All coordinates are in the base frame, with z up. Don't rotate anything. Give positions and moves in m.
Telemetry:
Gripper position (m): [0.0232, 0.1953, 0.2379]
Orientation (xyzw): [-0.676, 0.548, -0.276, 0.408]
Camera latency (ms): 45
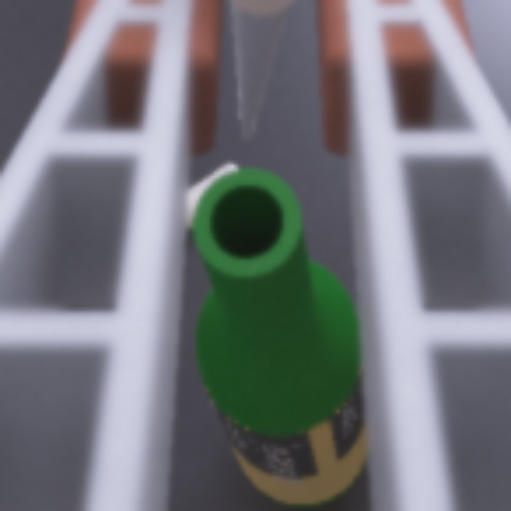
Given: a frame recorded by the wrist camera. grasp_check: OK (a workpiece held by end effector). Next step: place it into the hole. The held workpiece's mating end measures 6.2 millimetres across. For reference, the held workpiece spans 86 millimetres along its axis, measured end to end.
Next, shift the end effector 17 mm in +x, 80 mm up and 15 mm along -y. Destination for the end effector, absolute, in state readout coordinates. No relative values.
[0.0402, 0.1803, 0.3179]
